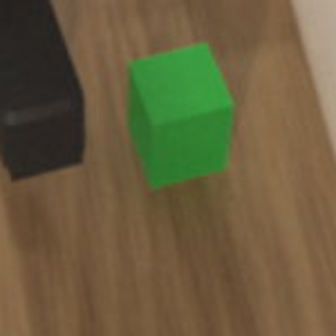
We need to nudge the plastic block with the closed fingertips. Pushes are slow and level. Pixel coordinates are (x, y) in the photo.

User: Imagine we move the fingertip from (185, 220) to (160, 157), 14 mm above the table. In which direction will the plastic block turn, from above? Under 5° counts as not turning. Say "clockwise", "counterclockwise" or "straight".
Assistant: clockwise
